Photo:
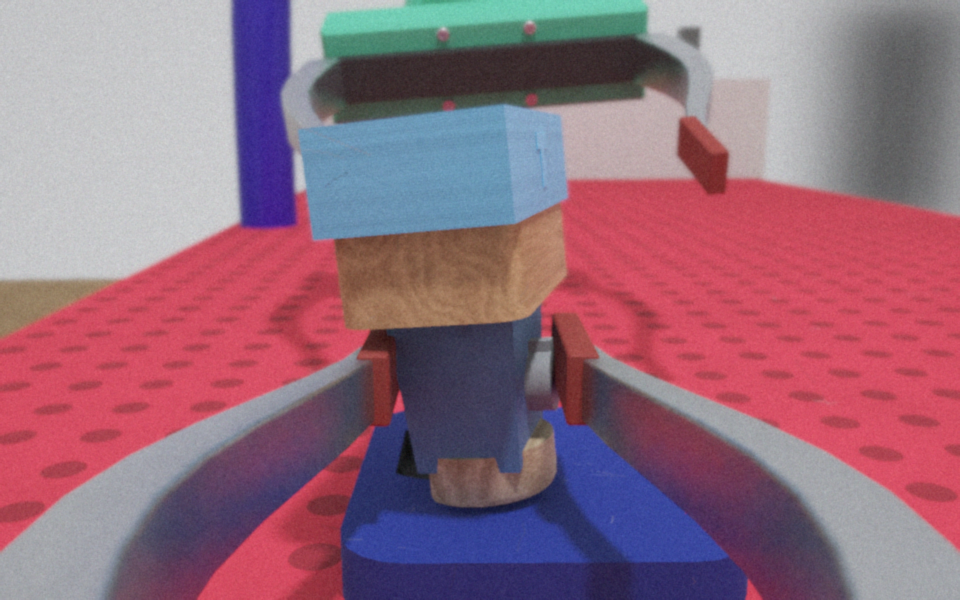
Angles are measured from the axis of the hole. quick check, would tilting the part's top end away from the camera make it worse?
yes

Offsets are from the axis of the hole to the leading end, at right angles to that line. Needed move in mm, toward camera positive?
-18.2 mm

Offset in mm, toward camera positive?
18.2 mm

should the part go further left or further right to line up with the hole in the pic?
further left

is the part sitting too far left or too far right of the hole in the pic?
too far right

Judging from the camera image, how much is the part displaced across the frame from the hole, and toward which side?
8.9 mm toward the right

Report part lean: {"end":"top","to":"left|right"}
{"end":"top","to":"left"}

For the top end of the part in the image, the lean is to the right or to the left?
left

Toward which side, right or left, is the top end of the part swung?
left

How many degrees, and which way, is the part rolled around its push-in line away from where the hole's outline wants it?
14° clockwise.
